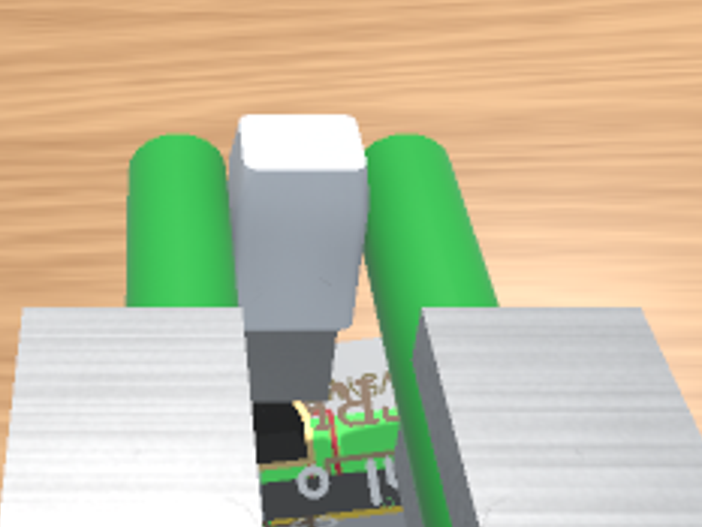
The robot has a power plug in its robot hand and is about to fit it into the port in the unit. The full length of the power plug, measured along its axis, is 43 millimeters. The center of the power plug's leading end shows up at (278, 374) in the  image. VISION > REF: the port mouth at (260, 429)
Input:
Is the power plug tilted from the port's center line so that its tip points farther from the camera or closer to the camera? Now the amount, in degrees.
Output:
closer, 15°
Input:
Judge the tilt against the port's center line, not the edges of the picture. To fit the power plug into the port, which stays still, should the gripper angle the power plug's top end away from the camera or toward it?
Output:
Angle the top end 15 degrees toward the camera.
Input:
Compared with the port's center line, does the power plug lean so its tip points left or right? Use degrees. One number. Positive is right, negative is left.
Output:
-14
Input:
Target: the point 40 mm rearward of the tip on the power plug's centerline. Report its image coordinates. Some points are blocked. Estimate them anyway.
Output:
(299, 162)
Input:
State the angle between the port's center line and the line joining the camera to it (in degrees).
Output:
25°
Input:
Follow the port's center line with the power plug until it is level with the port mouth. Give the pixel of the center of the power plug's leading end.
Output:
(291, 424)
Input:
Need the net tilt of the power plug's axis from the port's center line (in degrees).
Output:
20°
